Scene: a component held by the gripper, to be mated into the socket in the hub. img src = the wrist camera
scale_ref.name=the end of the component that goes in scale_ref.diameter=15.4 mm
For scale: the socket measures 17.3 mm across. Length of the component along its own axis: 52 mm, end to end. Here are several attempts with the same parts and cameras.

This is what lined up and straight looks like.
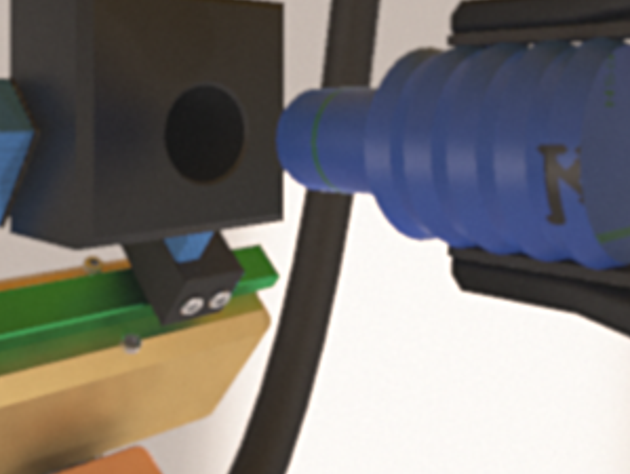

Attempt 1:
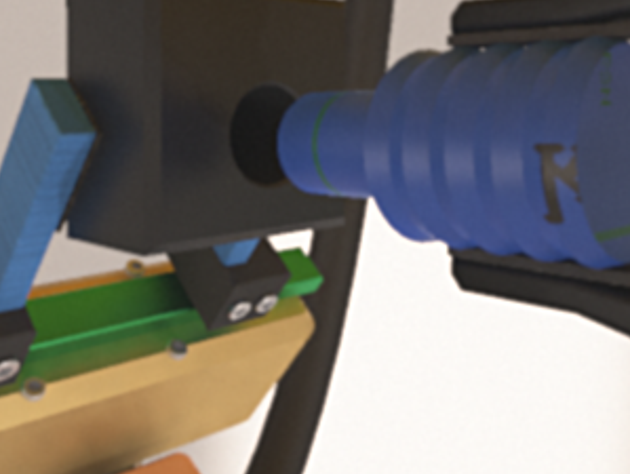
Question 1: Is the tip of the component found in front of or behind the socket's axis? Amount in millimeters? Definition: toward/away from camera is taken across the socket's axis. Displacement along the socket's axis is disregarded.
In front, 5 mm
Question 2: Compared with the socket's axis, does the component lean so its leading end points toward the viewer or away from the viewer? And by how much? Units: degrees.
Away, 1°
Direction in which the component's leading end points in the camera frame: [-0.71, 0.02, 0.71]
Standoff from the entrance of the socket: 16 mm

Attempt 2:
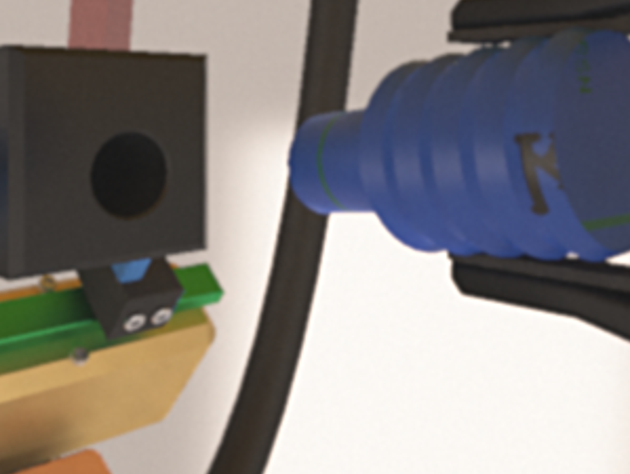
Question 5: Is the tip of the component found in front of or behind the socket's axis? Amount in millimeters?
Behind, 1 mm
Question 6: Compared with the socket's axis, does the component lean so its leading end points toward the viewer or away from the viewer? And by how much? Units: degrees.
Away, 6°
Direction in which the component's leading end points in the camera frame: [-0.64, 0.11, 0.76]
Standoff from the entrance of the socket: 54 mm

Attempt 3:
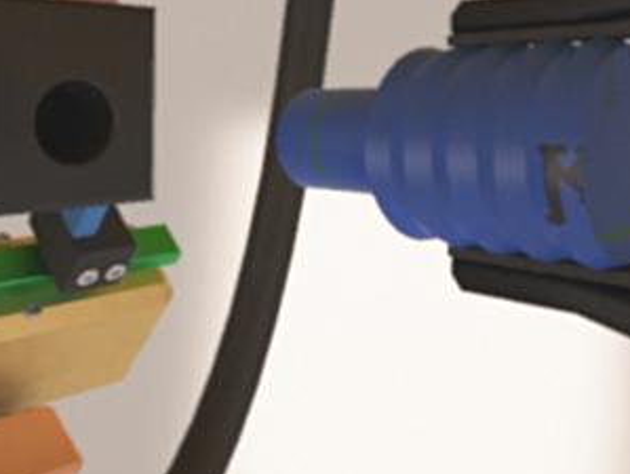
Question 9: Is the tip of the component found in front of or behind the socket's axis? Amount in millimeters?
Behind, 5 mm
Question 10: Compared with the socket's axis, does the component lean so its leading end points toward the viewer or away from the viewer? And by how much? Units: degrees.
Away, 1°
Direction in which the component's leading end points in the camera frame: [-0.72, 0.00, 0.70]
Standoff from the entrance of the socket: 63 mm

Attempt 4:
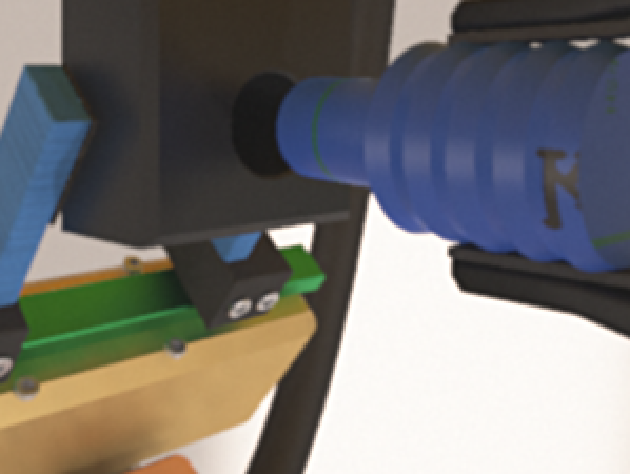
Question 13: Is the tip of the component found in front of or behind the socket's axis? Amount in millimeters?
In front, 2 mm
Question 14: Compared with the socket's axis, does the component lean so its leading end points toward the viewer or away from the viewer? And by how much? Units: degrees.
0°
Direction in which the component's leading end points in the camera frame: [-0.71, -0.05, 0.70]
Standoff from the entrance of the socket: 11 mm

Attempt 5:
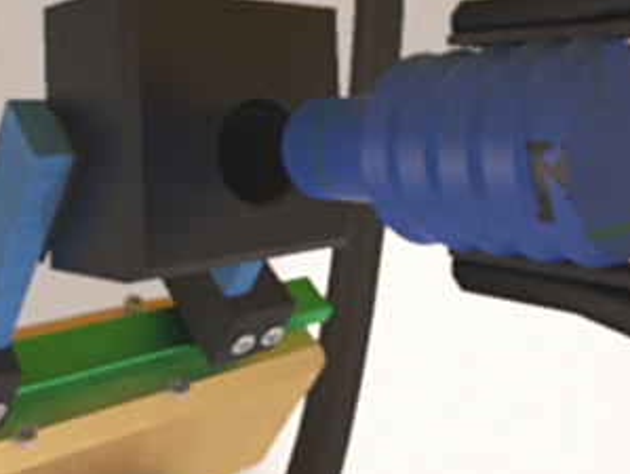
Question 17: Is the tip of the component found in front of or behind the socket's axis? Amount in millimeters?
Behind, 3 mm
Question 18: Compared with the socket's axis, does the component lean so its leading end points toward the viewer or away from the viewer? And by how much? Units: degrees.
Away, 2°
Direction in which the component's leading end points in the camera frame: [-0.67, 0.04, 0.74]
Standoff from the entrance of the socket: 10 mm

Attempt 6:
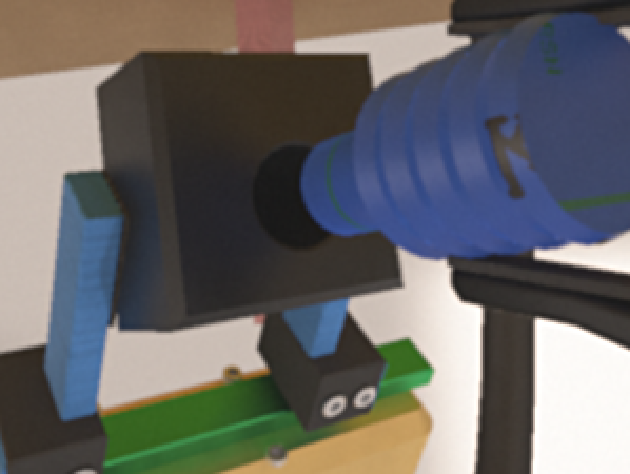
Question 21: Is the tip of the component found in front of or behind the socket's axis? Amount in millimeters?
Behind, 2 mm
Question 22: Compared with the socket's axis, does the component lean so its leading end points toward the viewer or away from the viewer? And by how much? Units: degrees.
0°
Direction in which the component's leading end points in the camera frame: [-0.54, 0.22, 0.81]
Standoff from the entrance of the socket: 9 mm

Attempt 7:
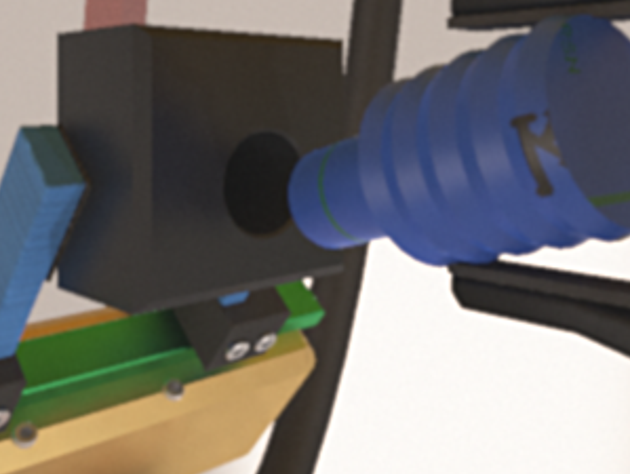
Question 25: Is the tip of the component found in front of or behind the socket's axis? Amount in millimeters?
Behind, 1 mm
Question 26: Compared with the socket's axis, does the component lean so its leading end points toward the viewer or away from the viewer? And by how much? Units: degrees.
Away, 7°
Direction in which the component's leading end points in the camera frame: [-0.63, 0.26, 0.73]
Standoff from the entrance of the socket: 14 mm
